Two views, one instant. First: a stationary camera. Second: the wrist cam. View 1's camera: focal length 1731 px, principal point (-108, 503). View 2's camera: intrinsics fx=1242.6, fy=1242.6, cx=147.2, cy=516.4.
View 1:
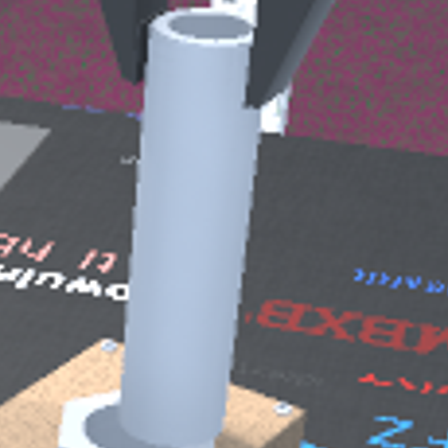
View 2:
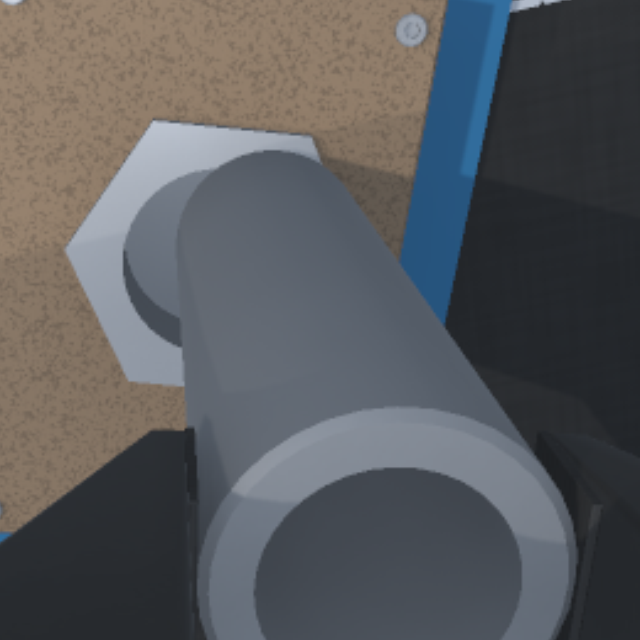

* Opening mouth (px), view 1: (137, 429)
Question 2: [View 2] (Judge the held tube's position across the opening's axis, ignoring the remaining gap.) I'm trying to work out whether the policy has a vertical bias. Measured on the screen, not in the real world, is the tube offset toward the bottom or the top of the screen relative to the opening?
Top
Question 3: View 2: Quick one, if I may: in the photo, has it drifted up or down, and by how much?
Up, 4.5 mm
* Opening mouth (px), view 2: (216, 264)
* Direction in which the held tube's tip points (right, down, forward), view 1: [0.00, 0.83, 0.55]
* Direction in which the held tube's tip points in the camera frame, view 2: [0.01, -0.43, 0.90]
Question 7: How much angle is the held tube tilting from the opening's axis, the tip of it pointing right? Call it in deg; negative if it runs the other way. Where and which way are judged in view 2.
-0.1
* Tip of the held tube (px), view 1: (170, 419)
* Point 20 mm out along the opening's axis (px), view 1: (142, 373)
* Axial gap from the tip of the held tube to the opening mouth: 4.3 mm
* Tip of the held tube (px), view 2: (268, 245)
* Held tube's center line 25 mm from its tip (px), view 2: (281, 283)
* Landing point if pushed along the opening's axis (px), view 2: (266, 239)
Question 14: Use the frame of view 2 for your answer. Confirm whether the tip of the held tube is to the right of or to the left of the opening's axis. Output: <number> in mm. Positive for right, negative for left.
8.9
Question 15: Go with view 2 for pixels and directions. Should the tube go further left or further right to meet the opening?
left
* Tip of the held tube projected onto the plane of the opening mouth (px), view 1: (169, 431)
